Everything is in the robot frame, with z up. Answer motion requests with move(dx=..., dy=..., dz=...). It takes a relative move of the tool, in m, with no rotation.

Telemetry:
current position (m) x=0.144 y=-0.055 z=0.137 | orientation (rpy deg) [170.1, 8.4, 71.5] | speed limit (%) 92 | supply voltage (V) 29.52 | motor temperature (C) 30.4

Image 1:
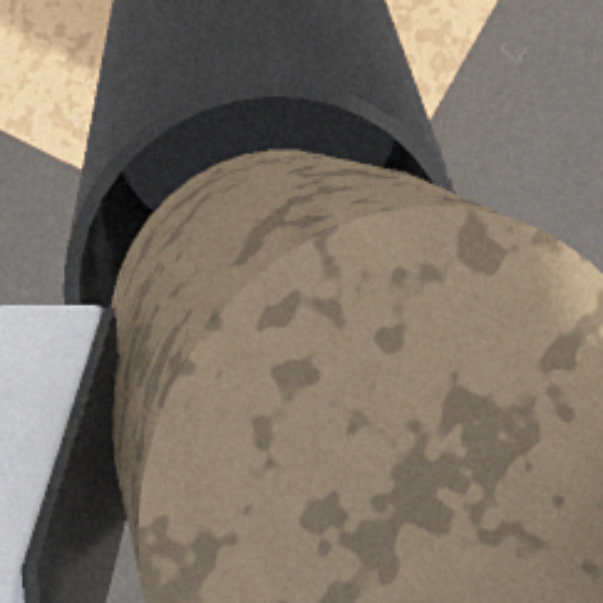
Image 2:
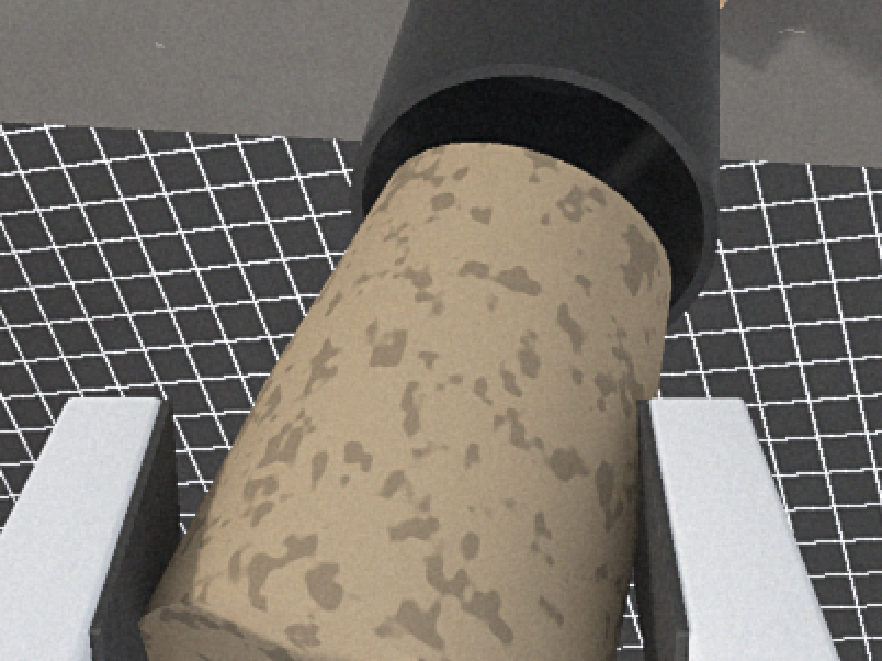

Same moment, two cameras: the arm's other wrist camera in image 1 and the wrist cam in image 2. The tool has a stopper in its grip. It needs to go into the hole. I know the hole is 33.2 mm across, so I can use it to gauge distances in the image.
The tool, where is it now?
x=0.144 y=-0.055 z=0.137
